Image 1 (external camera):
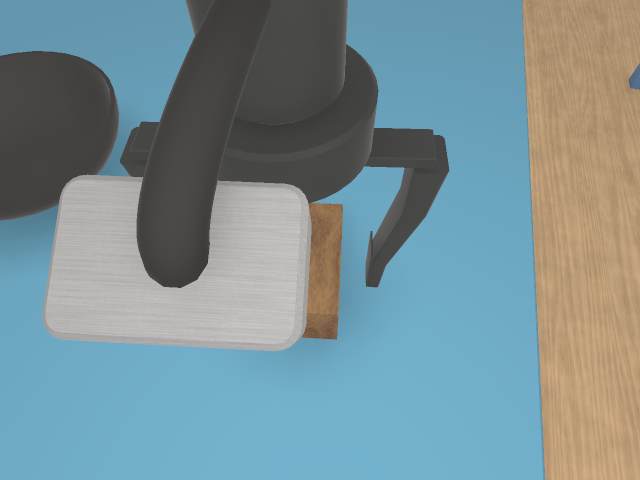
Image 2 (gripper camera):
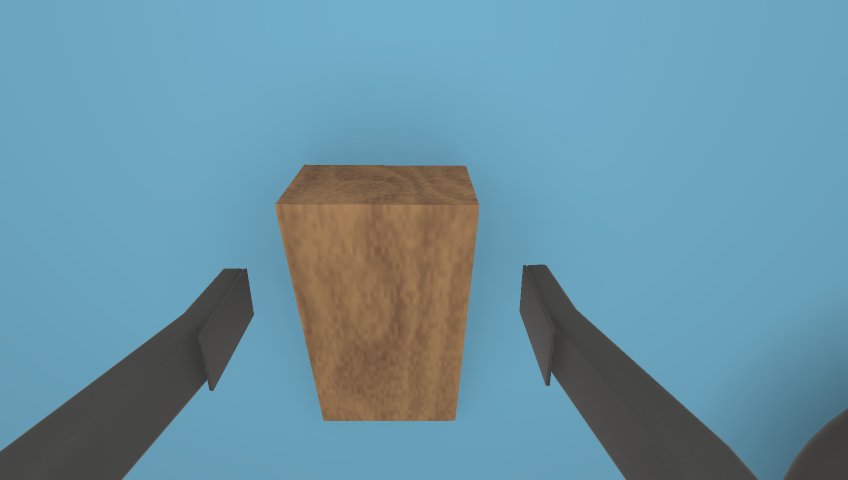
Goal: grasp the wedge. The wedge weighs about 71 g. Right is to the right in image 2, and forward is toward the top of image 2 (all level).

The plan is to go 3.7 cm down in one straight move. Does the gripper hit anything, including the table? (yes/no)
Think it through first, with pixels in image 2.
Path of the gripper's tip: (386, 290) to (391, 244)
Height above the table: 1.9 cm to -1.7 cm
After 2.1 cm, a finger hits the table at (509, 281).
Answer: yes
